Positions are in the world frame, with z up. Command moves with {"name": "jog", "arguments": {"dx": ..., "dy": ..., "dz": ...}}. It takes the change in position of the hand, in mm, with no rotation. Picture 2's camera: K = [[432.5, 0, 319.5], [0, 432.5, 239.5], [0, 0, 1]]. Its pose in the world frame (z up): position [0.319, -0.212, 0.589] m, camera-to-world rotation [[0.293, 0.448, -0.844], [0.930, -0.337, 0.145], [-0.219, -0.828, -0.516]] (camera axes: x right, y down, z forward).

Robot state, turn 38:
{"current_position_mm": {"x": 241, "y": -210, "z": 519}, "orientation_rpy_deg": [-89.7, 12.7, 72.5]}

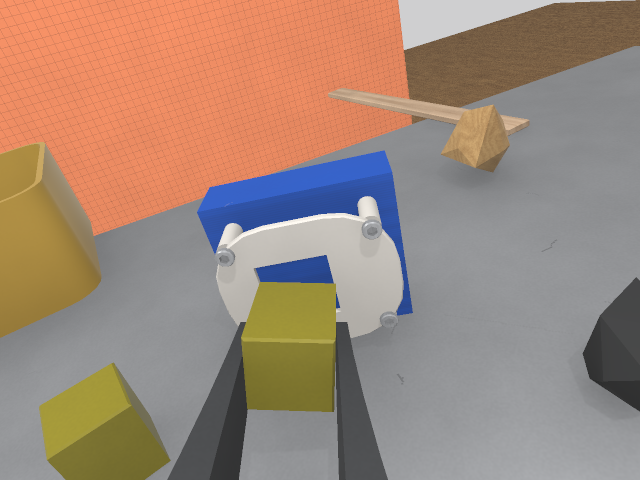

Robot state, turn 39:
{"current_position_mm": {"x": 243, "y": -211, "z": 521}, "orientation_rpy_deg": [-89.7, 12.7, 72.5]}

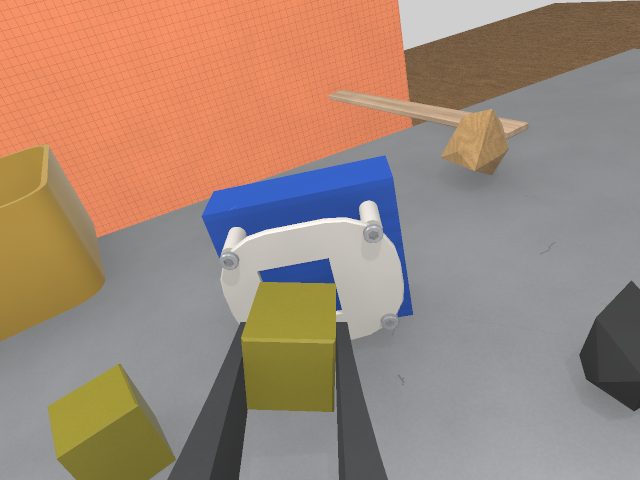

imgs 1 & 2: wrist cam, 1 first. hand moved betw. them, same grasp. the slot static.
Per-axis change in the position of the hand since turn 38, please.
{"x": 2, "y": -1, "z": 2}
